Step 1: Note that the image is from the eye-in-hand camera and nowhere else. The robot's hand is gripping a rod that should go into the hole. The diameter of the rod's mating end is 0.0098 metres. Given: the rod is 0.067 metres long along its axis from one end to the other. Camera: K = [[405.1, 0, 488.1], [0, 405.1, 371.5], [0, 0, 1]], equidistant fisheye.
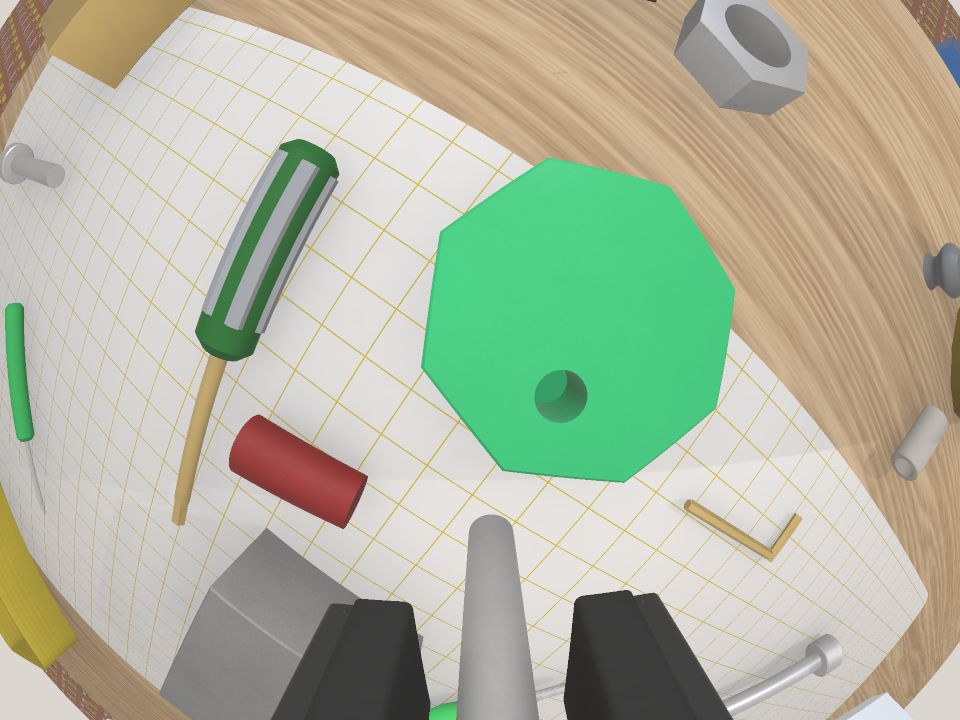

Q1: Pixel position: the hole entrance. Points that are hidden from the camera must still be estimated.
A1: (561, 396)
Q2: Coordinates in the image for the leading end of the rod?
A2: (491, 533)
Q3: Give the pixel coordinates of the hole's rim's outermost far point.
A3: (567, 421)
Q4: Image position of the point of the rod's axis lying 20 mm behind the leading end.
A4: (492, 587)
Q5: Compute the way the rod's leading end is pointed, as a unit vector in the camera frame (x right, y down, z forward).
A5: [-0.01, -0.12, 0.99]
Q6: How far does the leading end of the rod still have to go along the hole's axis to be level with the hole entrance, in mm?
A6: 1.1 mm
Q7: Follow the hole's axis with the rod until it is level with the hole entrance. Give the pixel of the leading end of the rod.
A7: (491, 531)
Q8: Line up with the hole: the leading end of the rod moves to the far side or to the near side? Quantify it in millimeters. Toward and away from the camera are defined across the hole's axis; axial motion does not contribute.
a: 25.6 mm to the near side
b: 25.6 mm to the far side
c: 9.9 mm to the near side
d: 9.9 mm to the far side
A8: a
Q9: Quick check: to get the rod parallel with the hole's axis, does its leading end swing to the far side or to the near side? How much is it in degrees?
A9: Near side, 1°
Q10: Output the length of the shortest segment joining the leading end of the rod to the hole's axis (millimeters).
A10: 33.7 mm
